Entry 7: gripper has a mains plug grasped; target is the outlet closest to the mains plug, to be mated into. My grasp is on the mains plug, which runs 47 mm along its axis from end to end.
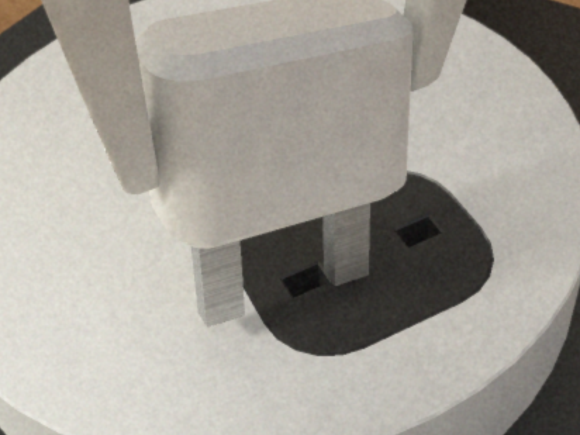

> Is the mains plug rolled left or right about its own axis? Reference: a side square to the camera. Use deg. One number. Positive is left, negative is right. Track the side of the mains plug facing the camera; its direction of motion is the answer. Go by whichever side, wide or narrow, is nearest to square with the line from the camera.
-23
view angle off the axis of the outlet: 40°
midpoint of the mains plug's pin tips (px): [285, 295]
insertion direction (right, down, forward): [0.03, 0.70, 0.71]
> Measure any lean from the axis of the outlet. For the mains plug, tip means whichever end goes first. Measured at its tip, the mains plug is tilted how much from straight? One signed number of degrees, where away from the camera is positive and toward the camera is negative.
-14°
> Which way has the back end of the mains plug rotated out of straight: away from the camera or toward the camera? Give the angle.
Away from the camera, 14°
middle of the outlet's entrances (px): [363, 254]
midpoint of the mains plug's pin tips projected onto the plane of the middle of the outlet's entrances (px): [286, 304]
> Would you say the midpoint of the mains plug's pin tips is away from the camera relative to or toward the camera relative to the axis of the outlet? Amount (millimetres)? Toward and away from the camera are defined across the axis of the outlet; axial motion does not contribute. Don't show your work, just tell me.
toward, 9.5 mm
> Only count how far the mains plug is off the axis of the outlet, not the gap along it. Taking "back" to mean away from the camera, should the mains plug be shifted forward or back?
back
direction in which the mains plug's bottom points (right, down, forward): [0.00, 0.85, 0.52]
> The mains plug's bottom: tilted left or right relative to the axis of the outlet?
left
